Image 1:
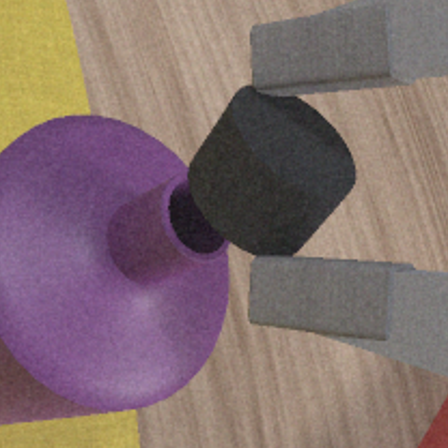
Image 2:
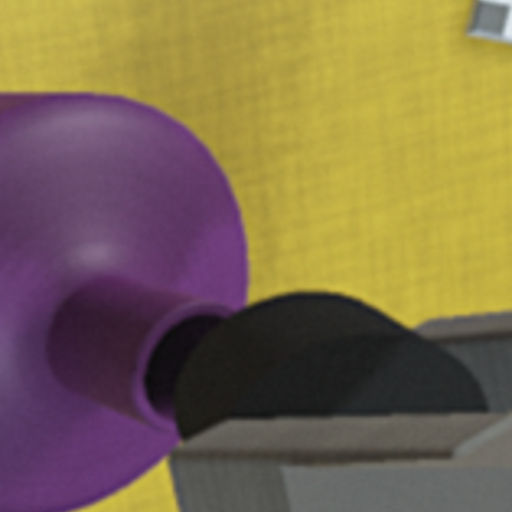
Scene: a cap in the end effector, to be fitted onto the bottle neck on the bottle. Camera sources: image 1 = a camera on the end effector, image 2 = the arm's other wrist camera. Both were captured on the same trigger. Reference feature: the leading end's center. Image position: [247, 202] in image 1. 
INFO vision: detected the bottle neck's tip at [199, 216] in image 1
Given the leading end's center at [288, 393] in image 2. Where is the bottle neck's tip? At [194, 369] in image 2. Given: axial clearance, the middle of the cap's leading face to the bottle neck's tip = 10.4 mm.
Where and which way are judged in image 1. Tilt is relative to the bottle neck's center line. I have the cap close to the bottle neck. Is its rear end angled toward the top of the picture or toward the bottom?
Top

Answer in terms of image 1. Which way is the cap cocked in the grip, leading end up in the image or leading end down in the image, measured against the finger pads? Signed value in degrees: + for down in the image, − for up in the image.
+39.5
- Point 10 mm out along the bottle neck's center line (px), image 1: [243, 194]
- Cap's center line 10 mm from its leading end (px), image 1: [287, 150]
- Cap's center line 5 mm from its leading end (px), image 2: [311, 414]
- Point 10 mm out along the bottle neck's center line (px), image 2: [273, 396]
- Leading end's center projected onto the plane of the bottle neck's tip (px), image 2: [205, 365]
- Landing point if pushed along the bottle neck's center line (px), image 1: [200, 224]

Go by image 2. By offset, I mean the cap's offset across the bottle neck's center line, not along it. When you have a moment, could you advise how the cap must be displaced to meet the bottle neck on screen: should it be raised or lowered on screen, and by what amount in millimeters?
Lowered, 0.7 mm

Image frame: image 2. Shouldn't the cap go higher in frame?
No
